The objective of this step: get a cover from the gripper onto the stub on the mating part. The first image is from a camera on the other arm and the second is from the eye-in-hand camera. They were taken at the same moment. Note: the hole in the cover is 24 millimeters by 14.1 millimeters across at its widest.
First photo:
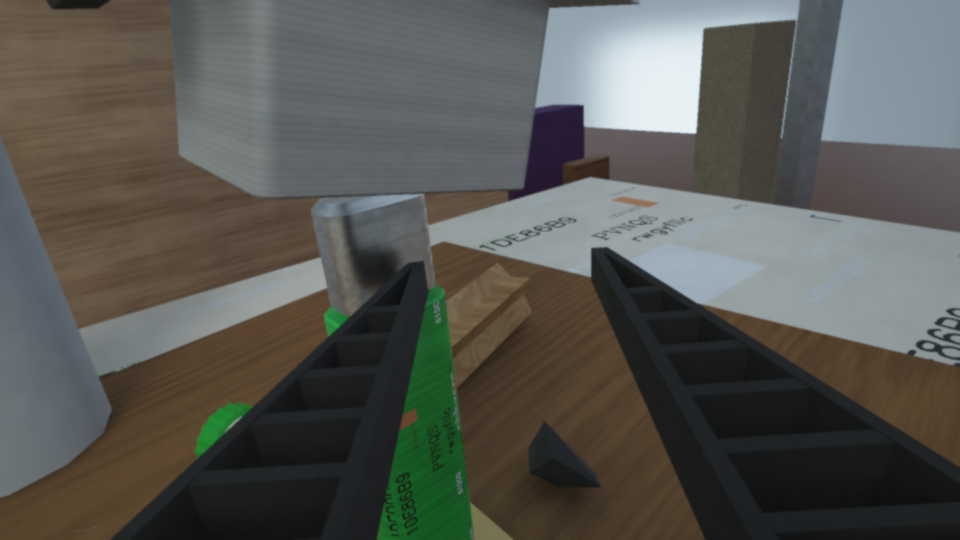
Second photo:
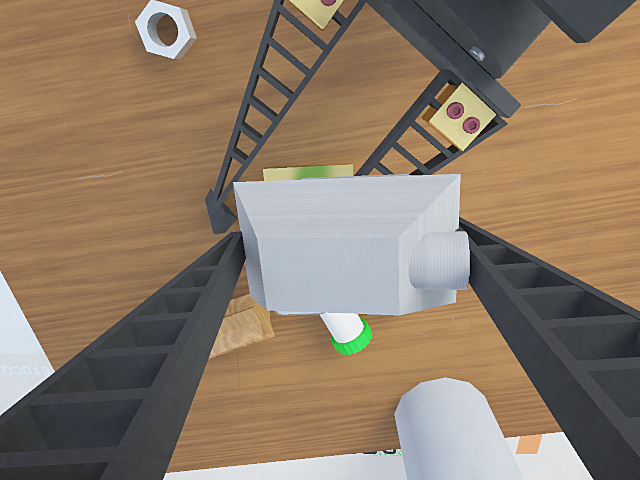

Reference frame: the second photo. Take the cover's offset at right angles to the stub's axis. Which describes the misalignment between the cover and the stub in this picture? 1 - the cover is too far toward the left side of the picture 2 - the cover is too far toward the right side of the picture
2

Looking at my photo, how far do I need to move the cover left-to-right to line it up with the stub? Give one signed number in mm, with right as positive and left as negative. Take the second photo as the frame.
-19.6 mm

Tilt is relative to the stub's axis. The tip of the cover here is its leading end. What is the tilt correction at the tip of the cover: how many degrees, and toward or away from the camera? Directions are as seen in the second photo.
4° toward the camera

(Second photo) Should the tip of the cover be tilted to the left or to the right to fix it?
The tip should be tilted to the left.

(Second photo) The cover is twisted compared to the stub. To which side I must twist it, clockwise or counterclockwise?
Clockwise

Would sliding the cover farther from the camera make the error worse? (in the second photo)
No
